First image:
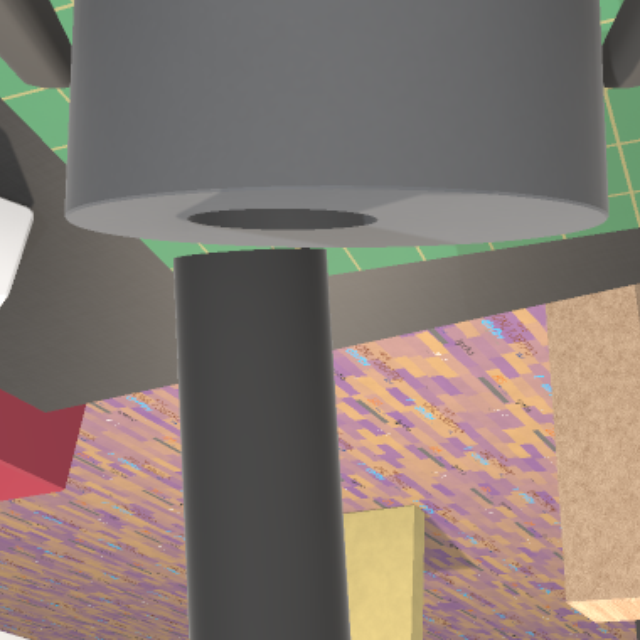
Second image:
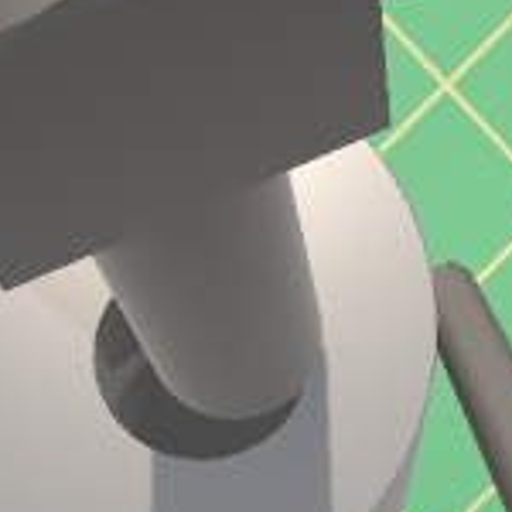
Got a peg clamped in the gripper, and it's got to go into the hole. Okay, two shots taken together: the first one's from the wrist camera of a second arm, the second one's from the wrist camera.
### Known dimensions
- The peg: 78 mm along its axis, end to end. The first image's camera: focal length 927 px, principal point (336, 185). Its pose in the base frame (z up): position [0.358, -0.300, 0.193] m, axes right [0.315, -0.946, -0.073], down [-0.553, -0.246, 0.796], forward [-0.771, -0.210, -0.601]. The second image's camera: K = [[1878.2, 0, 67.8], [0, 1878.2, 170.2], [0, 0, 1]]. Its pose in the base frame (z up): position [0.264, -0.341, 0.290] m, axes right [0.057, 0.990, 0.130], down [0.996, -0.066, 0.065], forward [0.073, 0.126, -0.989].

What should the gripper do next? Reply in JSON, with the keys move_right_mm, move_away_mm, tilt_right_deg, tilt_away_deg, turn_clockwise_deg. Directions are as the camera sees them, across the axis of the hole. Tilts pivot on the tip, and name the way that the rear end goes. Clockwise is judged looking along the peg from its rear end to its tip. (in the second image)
{"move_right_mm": -2.9, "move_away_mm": -0.3, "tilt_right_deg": 4, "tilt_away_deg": -1, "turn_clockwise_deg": 0}
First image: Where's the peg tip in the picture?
(250, 254)
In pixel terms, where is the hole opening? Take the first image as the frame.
(283, 220)
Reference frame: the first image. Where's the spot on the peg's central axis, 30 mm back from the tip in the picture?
(268, 607)
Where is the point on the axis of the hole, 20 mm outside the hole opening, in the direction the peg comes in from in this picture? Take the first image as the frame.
(281, 449)
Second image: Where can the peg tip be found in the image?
(234, 333)
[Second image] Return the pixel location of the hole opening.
(200, 353)
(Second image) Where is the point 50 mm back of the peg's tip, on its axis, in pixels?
(134, 70)
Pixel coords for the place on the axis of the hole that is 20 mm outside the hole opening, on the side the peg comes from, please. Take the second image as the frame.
(184, 274)
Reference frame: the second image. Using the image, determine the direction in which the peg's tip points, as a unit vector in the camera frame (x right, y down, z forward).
[0.19, 0.36, 0.92]
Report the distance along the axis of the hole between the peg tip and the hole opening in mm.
3.1 mm
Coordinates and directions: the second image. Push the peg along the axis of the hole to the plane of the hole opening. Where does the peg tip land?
(236, 344)
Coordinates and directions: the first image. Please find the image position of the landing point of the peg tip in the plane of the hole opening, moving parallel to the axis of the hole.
(250, 219)
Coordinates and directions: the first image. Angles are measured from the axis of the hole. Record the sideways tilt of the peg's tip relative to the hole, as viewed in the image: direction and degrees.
Left, 4°
